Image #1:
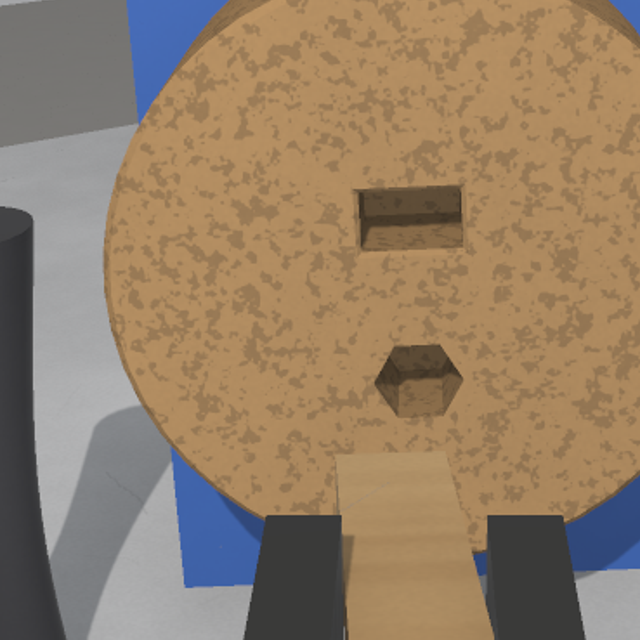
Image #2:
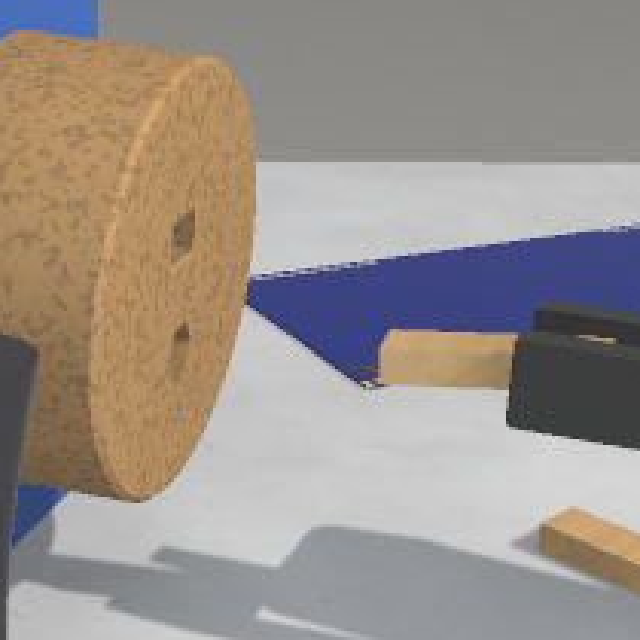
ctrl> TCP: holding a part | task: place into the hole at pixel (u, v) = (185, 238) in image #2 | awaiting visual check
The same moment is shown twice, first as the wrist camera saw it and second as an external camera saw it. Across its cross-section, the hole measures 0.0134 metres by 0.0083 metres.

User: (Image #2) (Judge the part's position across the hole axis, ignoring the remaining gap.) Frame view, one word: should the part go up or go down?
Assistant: up
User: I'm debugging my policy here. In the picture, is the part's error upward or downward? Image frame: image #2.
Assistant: Downward
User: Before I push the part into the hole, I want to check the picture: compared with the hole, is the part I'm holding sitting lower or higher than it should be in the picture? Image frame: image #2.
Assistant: lower
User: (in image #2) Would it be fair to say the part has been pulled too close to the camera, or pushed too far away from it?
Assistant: pushed
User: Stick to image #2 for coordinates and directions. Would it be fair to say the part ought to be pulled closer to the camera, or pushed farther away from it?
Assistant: pulled
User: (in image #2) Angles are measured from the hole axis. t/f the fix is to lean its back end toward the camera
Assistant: true
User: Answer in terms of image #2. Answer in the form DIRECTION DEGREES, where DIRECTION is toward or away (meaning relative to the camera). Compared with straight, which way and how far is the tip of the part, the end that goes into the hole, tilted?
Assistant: toward 2
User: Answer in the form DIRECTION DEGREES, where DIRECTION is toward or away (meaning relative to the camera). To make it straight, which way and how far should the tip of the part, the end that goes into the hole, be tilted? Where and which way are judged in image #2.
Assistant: away 2
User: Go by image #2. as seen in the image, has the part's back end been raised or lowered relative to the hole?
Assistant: it's been raised.
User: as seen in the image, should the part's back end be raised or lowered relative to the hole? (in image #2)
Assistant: it should be lowered.
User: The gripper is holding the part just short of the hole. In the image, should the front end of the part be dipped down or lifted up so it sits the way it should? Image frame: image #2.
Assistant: up
